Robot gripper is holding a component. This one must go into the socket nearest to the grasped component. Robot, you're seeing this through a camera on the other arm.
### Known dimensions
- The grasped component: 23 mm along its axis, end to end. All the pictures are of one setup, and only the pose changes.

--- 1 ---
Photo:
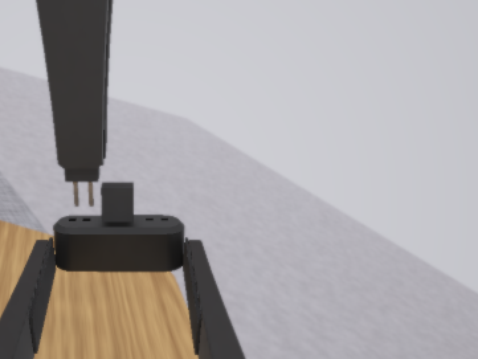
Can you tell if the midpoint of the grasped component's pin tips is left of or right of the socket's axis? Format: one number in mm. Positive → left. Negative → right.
-1.9
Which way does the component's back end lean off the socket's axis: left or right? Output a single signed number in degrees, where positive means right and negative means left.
-1
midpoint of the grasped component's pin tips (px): [84, 205]
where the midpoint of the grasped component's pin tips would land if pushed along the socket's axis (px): [84, 219]

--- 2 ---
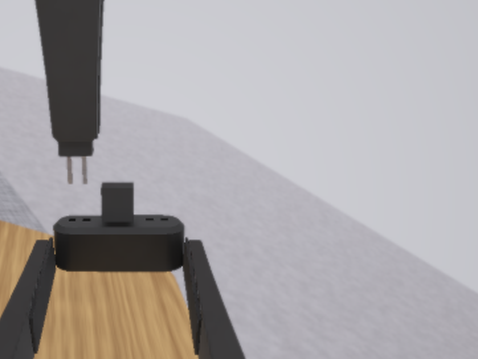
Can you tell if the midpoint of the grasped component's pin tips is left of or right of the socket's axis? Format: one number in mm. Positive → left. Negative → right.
0.0
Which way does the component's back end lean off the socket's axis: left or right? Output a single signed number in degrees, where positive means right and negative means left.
0
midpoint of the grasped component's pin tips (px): [77, 183]
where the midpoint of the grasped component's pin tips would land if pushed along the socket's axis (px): [79, 219]

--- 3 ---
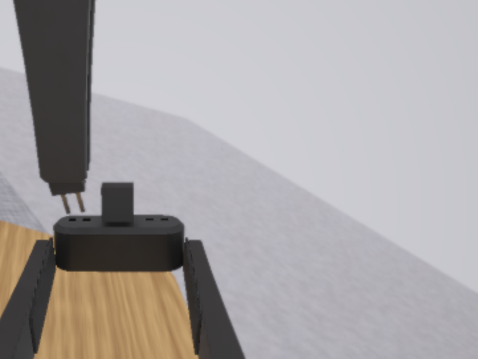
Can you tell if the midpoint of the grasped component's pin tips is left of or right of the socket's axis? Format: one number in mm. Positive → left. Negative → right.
1.1
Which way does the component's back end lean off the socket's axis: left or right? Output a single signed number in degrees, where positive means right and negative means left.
-10
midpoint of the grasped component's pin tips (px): [76, 211]
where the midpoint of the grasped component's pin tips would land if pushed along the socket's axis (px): [76, 220]

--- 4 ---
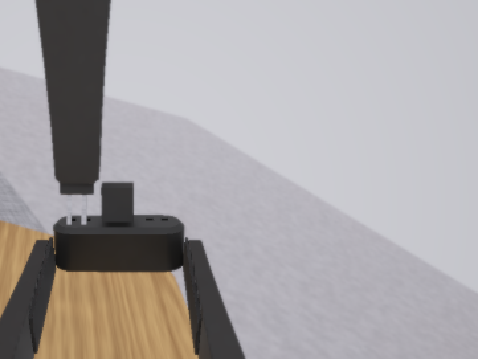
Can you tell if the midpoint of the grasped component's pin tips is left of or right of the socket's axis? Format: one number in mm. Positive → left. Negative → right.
1.1
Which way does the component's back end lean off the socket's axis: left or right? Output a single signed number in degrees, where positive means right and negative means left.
3
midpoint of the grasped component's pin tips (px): [76, 224]
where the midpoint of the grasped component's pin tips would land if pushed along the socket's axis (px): [76, 227]

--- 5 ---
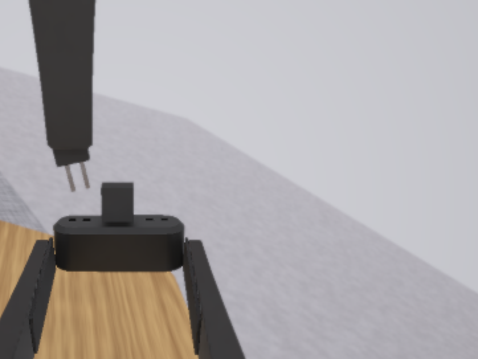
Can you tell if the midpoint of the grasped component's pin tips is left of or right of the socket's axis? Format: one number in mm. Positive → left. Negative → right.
-1.0
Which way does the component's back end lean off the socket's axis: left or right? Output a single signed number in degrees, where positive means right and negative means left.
-11
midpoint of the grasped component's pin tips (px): [80, 189]
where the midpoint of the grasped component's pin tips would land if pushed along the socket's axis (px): [82, 220]

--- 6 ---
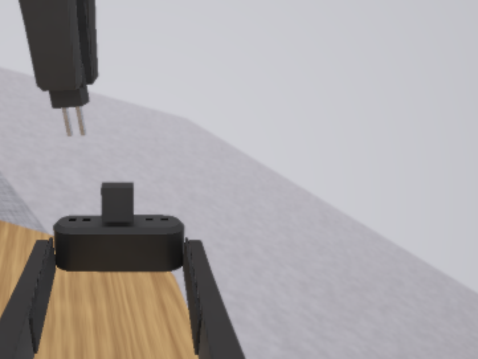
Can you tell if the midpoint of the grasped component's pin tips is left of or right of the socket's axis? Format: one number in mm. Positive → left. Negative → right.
-0.4
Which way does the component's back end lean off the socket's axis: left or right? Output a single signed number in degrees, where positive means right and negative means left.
-8
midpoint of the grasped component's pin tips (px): [76, 135]
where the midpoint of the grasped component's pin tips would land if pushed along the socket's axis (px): [80, 214]

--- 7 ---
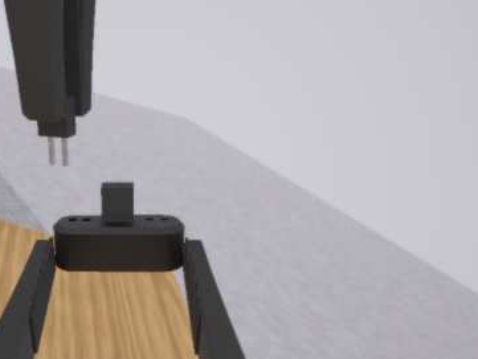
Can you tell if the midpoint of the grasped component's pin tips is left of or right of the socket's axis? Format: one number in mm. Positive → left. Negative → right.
6.1
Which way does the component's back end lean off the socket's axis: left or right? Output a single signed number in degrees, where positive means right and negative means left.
0
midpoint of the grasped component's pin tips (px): [59, 164]
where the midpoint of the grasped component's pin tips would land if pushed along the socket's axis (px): [62, 217]

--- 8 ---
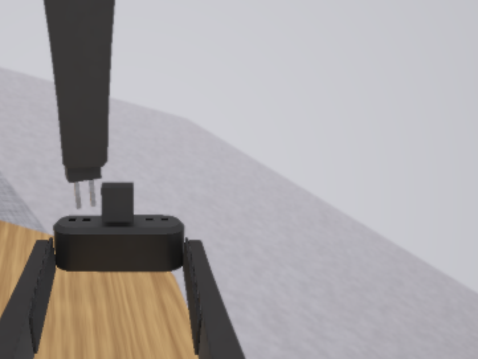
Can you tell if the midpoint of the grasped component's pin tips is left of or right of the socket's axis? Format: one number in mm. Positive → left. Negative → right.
-2.5
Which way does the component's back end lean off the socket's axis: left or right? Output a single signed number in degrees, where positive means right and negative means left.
-3
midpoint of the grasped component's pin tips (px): [86, 206]
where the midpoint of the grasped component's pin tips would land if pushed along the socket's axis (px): [86, 223]
